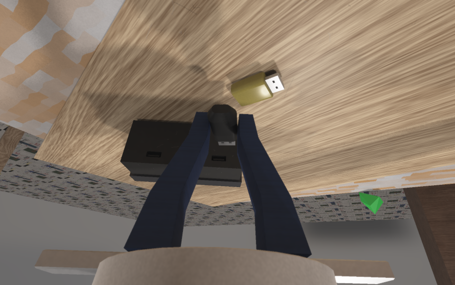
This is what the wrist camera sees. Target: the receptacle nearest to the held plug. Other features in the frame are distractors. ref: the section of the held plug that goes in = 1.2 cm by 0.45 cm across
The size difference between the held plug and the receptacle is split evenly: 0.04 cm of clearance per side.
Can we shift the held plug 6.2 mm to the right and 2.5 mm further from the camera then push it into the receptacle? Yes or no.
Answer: No. That move goes the wrong way. Swing the held plug's tail end 5° to the right and 9° further from the camera, pivoting on its leading end. Move the held plug 6.2 mm to the left and 2.5 mm further from the camera. Then push it straight in.
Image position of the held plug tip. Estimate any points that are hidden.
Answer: (227, 142)
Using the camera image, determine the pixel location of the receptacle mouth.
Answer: (218, 158)
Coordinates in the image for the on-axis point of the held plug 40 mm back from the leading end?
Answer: (222, 117)
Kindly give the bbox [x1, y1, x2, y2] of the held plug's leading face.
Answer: [218, 139, 235, 145]
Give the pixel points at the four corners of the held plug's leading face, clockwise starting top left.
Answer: (219, 139), (235, 139), (235, 145), (218, 145)
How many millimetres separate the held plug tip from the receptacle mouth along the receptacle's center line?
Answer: 32.8 mm
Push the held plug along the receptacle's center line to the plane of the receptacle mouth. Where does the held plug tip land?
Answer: (225, 161)
